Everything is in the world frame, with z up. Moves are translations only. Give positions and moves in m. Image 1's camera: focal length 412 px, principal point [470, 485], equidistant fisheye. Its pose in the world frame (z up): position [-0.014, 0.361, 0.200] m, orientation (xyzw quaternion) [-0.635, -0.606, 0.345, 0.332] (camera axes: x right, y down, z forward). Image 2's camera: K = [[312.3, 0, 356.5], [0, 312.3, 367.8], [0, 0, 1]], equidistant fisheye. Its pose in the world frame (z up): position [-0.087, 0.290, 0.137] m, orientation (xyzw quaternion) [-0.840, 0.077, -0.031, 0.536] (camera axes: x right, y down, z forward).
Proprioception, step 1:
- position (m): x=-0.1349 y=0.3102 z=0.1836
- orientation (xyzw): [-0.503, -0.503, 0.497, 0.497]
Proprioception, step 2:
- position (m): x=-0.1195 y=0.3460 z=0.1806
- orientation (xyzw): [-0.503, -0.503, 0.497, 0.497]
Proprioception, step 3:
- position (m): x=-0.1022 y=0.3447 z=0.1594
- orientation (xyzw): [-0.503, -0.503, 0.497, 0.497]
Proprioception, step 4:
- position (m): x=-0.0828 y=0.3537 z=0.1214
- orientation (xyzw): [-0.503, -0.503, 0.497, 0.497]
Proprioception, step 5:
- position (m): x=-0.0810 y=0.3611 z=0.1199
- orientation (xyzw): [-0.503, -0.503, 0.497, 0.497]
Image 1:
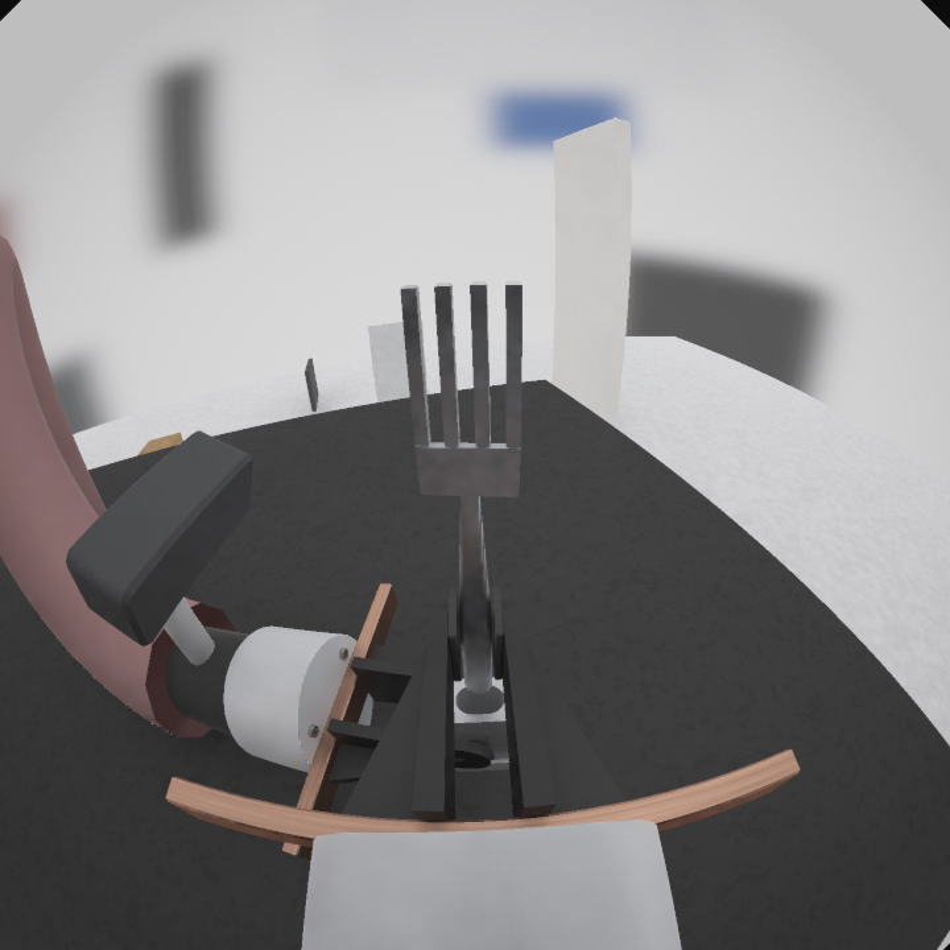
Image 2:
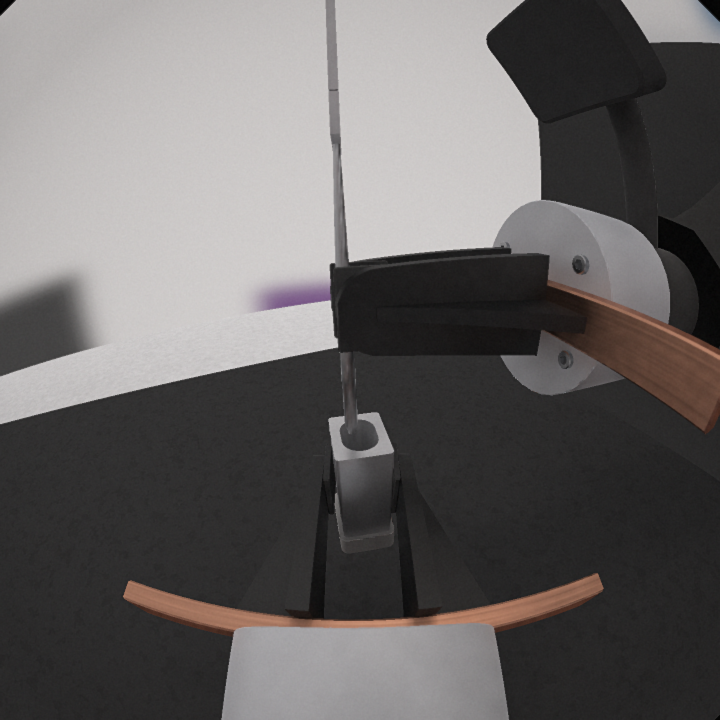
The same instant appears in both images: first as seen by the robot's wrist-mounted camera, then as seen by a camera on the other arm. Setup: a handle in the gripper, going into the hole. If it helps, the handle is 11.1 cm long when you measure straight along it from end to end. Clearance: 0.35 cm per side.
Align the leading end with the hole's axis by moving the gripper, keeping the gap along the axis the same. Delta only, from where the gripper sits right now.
x=0.0019 y=0.0003 z=0.0000

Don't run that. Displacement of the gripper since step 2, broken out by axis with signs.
x=0.0385 y=0.0151 z=-0.0607
